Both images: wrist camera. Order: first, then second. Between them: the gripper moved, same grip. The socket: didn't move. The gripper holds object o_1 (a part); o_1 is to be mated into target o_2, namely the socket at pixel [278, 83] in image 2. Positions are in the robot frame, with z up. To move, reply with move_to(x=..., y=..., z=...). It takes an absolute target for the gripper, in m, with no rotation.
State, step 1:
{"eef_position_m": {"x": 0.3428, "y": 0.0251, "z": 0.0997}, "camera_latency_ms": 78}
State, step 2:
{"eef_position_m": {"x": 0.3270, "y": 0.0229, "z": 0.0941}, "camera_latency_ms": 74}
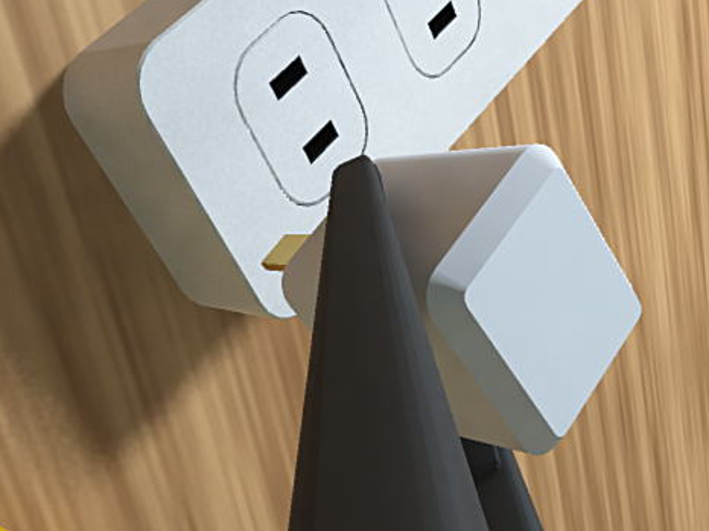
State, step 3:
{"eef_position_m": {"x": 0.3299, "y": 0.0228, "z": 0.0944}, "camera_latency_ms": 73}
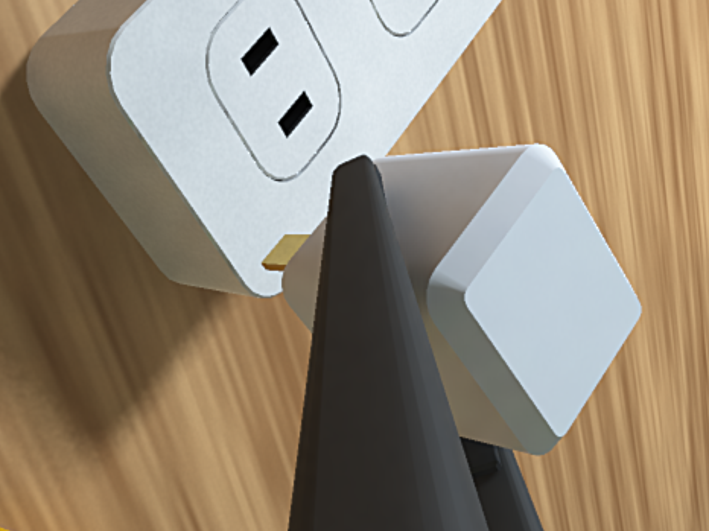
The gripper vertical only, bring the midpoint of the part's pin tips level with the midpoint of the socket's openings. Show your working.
Now at {"x": 0.3299, "y": 0.0228, "z": 0.0944}
Move by {"x": 0.0000, "y": 0.0000, "z": -0.0113}
x: 0.3299 + 0.0000 = 0.3299
y: 0.0228 + 0.0000 = 0.0228
z: 0.0944 - 0.0113 = 0.0831
Answer: move_to(x=0.3299, y=0.0228, z=0.0831)
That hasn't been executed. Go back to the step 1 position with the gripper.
move_to(x=0.3428, y=0.0251, z=0.0997)
